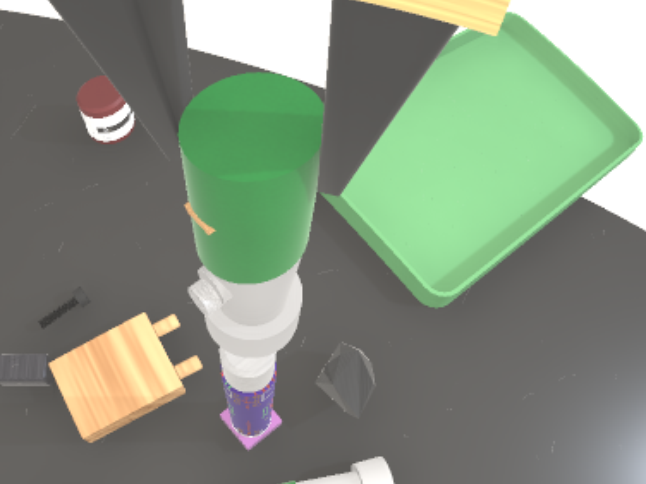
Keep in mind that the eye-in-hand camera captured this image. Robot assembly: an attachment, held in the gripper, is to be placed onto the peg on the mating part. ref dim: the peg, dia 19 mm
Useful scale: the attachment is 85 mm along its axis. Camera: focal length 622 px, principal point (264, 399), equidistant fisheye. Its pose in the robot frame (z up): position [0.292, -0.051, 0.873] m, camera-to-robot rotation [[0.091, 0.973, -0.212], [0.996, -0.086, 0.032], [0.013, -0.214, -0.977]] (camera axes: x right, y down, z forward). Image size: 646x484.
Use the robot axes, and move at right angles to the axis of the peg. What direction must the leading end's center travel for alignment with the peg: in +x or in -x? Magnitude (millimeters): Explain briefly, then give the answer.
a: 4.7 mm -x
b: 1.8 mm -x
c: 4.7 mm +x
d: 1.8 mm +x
Move right ≈ -1.6 mm, along [0.05, 1.00, 0.00]
Move away from the camera ≈ -1.9 mm, along [-1.00, 0.05, 0.00]
x: -1.6 × 0.05 + -1.9 × -1.0 = 1.8 mm
Answer: d

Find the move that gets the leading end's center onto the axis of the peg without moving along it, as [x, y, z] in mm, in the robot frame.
[1.8, -1.7, 0.0]

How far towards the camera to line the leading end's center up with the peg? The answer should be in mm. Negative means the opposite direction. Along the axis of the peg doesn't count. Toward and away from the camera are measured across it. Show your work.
Leading end at (251, 314), peg at (247, 348)
Gap along the axis ≈ 27.3 mm
Pushed straight on, it lands at (252, 342)
Its miss has a component of 5.5 px away from the camera
Scale that way ≈ 2.89 px/mm
Offset = 5.5 / 2.89 = 1.9 mm
Answer: 1.9

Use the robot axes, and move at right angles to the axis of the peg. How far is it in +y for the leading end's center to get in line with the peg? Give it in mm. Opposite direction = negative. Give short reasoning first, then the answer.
Move right ≈ -1.6 mm, along [0.05, 1.00, 0.00]
Move away from the camera ≈ -1.9 mm, along [-1.00, 0.05, 0.00]
y: -1.6 × 1.0 + -1.9 × 0.05 = -1.7 mm
Answer: -1.7

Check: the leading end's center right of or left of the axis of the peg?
right

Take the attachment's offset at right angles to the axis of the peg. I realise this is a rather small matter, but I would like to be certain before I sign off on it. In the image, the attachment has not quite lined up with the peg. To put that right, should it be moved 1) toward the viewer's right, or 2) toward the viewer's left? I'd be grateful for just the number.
2

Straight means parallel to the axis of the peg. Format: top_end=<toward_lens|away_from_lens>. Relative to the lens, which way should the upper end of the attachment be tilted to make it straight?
top_end=toward_lens

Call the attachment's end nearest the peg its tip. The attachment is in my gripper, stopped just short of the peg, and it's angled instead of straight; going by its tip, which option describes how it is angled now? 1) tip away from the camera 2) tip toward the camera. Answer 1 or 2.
2

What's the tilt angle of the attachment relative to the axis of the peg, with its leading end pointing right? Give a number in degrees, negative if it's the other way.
-1

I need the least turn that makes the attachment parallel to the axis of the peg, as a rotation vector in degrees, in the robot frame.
[1, 2, 0]

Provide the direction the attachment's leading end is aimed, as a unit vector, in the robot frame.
[0.04, -0.01, -1.00]
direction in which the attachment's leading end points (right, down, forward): [-0.02, 0.25, 0.97]
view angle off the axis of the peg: 17°
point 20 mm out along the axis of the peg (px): (246, 328)
